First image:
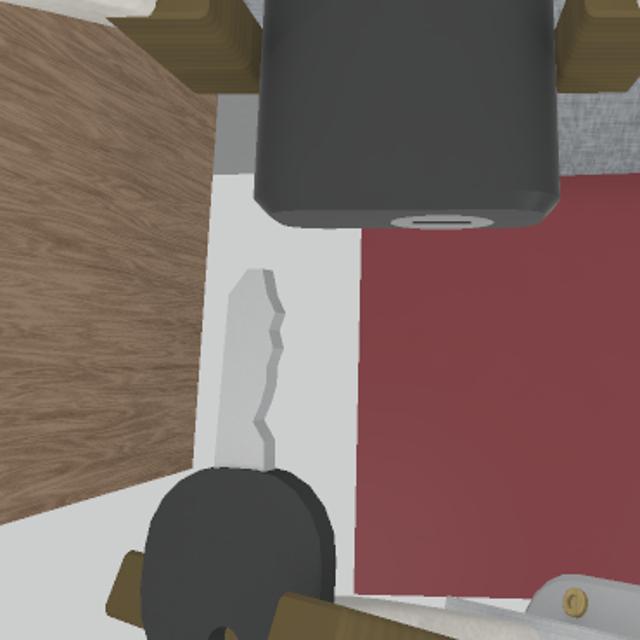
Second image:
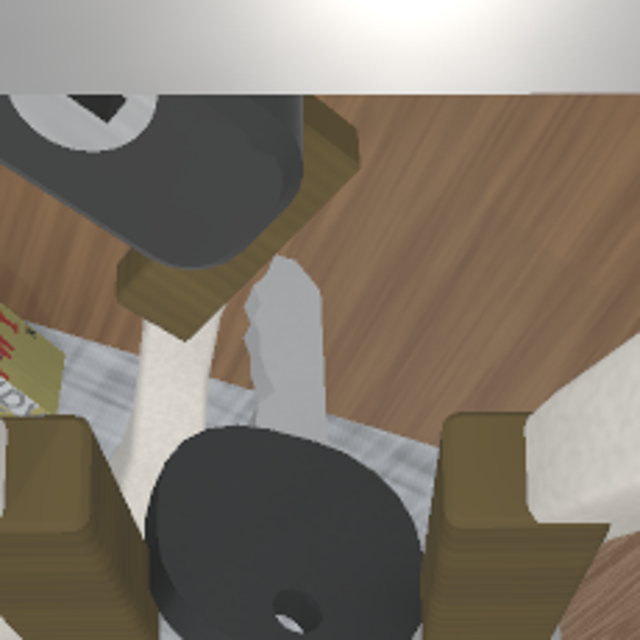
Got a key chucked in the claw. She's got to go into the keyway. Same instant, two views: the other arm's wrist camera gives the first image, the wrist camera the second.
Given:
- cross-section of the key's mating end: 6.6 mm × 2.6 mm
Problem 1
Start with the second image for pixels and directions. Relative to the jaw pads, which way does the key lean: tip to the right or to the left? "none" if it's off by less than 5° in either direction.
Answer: none
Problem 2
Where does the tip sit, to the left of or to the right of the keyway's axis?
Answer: right
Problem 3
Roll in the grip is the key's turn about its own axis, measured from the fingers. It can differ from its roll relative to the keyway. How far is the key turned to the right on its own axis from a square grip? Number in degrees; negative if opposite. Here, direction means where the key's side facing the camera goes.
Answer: 24
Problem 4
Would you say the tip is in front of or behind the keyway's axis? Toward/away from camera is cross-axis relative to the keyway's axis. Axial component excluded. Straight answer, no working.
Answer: behind
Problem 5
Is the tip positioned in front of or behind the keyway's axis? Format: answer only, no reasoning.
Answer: behind
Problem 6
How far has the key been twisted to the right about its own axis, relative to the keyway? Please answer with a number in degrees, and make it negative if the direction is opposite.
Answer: -18
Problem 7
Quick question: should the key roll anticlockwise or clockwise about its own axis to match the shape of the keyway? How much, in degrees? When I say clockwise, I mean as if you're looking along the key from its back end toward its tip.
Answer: 18° clockwise
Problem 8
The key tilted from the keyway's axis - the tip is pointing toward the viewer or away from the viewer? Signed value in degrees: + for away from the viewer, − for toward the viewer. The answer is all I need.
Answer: -1
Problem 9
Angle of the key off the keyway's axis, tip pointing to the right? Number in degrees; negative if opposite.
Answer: -1
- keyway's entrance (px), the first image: (442, 222)
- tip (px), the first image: (260, 269)
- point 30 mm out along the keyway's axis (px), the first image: (442, 486)
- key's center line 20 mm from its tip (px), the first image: (246, 446)
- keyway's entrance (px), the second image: (81, 86)
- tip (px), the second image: (280, 267)
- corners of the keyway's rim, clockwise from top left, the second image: (54, 47), (128, 99), (107, 123), (34, 73)
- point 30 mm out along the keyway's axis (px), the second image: (47, 332)
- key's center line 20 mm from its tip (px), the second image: (284, 429)
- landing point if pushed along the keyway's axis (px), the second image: (281, 227)
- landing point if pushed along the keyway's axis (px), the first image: (262, 223)
